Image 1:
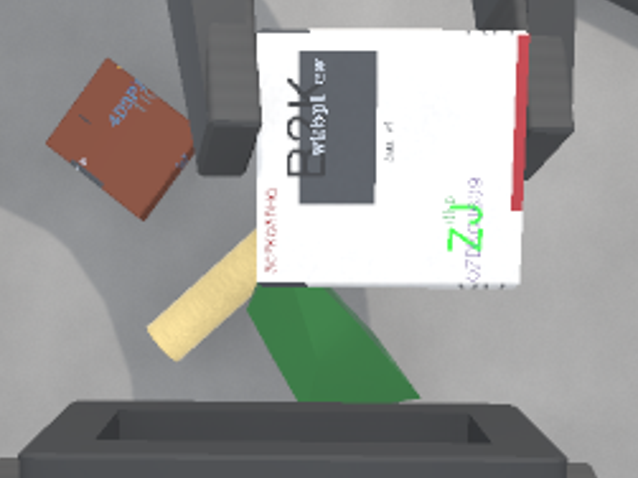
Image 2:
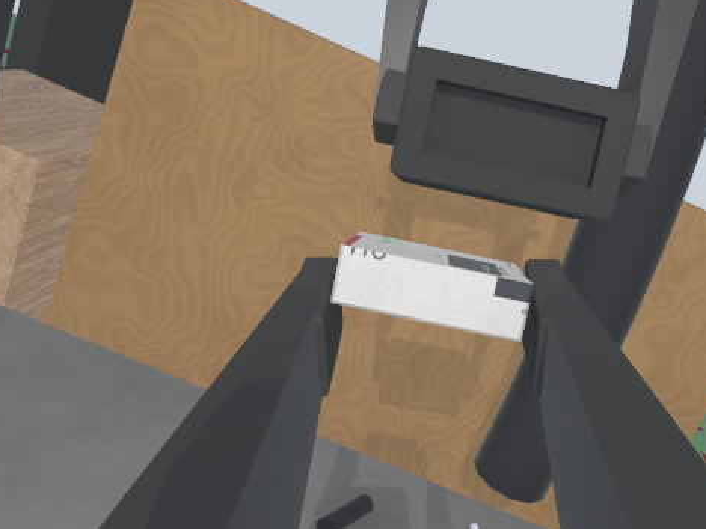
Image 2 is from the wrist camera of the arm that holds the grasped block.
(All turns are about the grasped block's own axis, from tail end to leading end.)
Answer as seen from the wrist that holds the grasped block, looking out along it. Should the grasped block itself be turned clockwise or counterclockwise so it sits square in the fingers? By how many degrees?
Counterclockwise, 11 degrees
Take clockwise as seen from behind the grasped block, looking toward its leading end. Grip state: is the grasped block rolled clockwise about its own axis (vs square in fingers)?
Yes
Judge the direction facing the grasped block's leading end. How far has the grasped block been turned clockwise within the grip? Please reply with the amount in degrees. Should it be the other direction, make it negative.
-11
